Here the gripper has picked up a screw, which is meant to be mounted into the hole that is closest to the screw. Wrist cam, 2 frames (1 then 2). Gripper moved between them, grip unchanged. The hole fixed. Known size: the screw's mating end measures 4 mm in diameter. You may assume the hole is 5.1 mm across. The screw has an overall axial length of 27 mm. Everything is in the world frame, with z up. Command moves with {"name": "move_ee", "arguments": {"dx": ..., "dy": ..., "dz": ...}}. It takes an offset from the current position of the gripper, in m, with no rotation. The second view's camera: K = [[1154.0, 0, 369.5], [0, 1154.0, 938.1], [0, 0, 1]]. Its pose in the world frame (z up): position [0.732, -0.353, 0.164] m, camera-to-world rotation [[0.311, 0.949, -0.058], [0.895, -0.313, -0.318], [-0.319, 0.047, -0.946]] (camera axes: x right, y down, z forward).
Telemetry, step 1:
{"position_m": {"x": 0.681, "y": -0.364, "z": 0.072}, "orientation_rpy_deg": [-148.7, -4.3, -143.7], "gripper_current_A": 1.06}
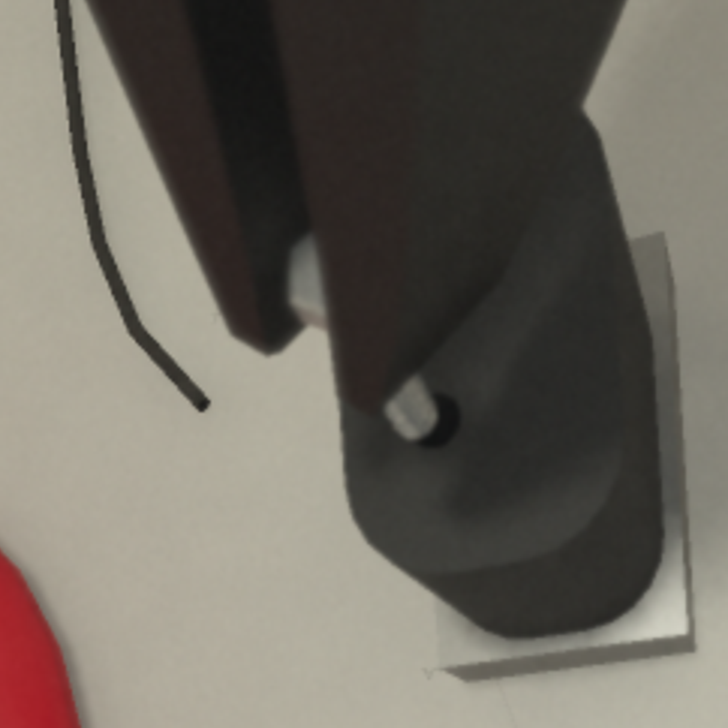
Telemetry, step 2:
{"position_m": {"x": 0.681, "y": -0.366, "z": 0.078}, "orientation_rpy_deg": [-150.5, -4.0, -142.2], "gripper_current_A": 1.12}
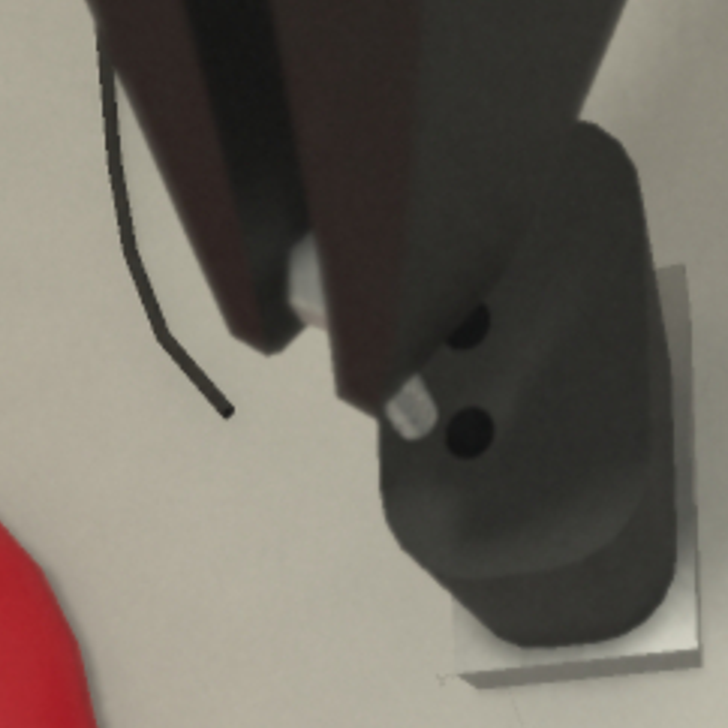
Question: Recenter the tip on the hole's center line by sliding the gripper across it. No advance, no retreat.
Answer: {"name": "move_ee", "arguments": {"dx": -0.001, "dy": 0.003, "dz": 0.000}}
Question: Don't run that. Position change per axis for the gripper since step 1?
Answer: {"x": 0.000, "y": -0.002, "z": 0.006}
